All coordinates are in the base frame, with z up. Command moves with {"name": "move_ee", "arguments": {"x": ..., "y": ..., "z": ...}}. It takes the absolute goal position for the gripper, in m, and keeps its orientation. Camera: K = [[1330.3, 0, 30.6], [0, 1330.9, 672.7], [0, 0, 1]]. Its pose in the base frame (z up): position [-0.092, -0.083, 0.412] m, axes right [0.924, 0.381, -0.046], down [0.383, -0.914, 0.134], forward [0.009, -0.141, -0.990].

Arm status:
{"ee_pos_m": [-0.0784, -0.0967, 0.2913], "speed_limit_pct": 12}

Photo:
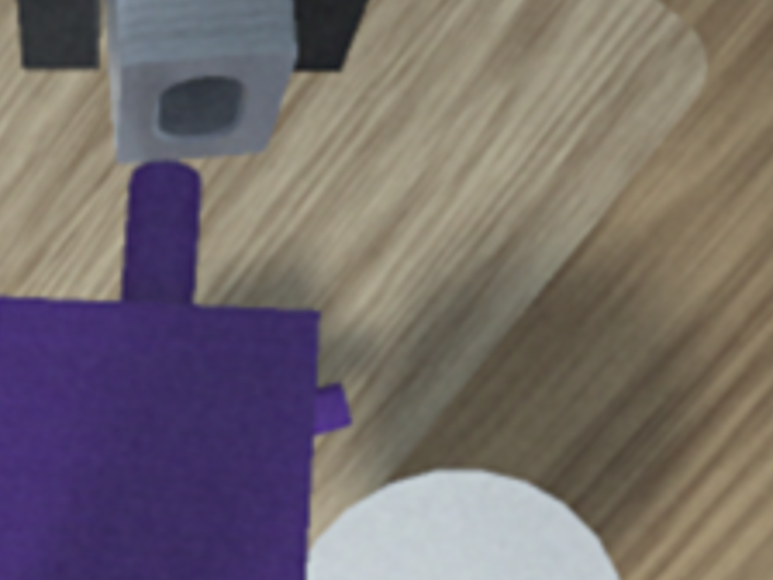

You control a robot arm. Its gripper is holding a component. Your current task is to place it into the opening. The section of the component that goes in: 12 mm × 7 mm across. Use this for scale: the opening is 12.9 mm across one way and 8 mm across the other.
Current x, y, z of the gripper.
[-0.0784, -0.0967, 0.2913]

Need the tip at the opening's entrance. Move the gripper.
{"name": "move_ee", "arguments": {"x": -0.0784, "y": -0.0874, "z": 0.2865}}
